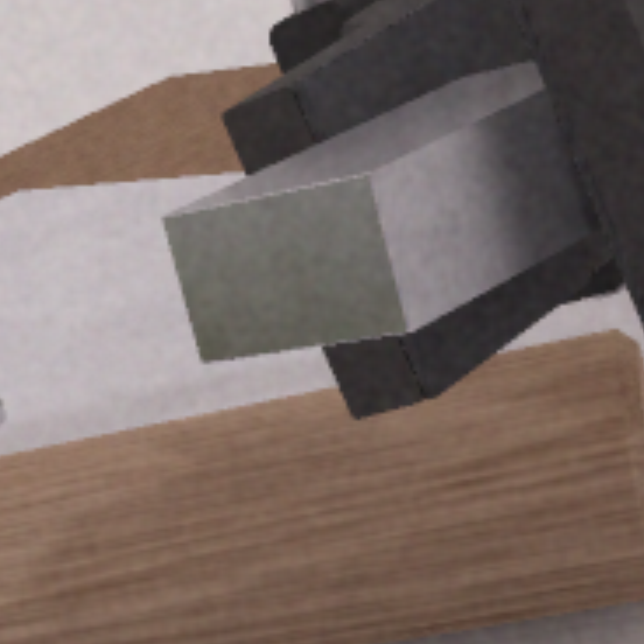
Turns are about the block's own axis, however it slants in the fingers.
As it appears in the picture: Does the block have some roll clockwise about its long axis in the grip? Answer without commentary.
Yes

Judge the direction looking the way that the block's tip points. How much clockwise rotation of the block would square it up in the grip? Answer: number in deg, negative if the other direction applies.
7

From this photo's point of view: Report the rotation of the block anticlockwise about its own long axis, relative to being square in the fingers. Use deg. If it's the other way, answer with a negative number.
-7
